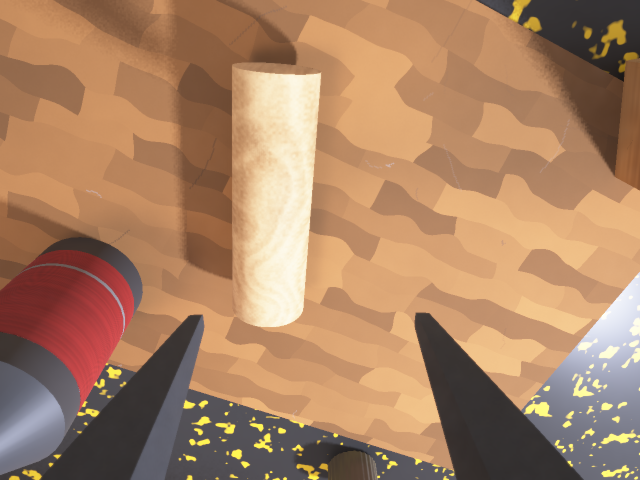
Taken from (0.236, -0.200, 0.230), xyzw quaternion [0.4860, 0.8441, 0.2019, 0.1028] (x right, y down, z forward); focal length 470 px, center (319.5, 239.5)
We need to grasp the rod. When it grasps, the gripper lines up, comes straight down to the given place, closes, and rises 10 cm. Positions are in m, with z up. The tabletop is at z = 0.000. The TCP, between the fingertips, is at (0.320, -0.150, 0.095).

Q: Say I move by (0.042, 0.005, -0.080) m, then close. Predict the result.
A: It's held firmly, and lifts cleanly.
